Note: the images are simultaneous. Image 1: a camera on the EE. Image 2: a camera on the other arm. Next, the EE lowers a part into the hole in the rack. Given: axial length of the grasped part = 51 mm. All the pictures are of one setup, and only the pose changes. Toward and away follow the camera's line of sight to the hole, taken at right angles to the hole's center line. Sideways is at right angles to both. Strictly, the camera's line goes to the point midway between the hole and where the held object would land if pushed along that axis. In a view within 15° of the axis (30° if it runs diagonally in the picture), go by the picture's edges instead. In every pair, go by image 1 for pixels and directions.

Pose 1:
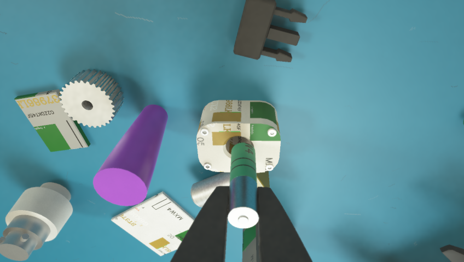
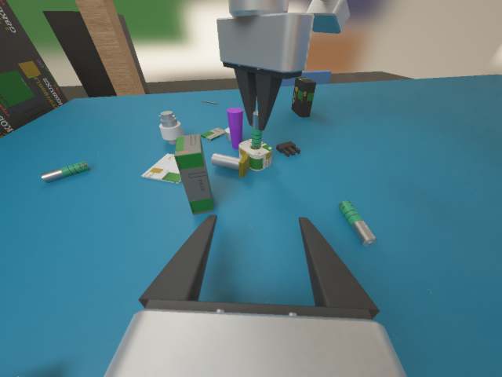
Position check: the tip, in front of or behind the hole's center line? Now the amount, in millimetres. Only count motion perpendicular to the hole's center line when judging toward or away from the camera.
1 mm behind

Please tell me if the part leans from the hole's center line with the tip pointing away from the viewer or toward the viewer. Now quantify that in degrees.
2° away
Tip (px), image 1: (243, 151)

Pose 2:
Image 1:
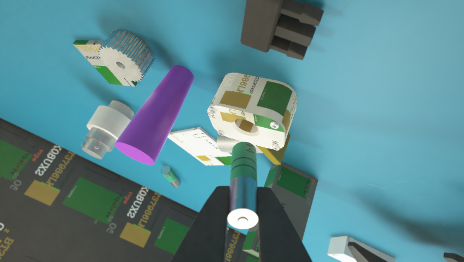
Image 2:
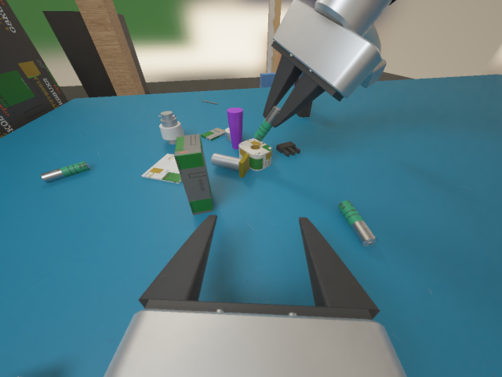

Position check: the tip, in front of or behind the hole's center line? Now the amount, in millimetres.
2 mm in front

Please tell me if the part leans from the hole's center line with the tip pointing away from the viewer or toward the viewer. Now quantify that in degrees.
30° away
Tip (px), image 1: (244, 150)

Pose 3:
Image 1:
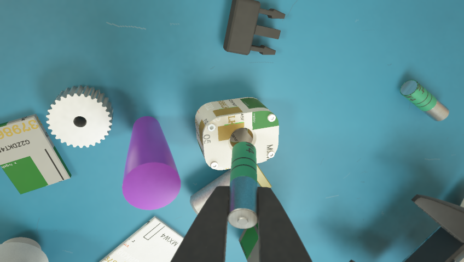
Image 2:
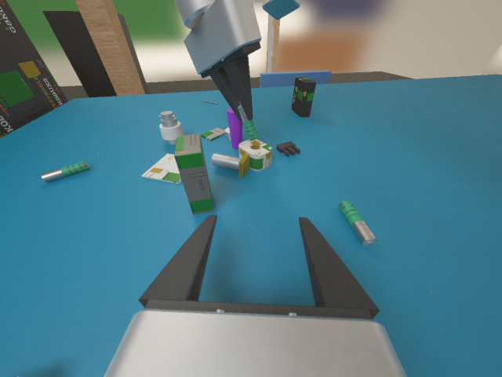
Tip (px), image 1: (244, 150)

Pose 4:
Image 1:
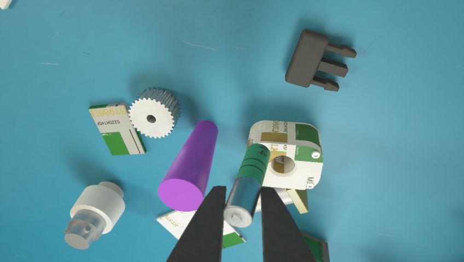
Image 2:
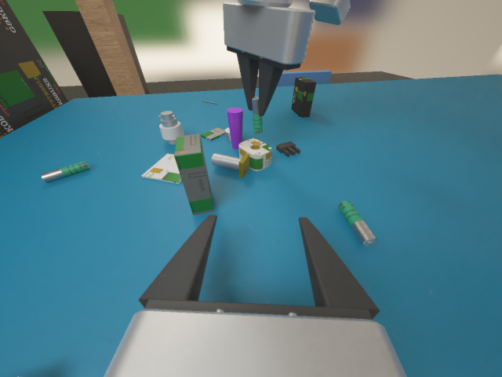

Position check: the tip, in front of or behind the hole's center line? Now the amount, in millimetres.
19 mm in front

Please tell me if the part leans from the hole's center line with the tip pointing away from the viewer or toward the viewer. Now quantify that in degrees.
1° away
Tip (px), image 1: (258, 152)
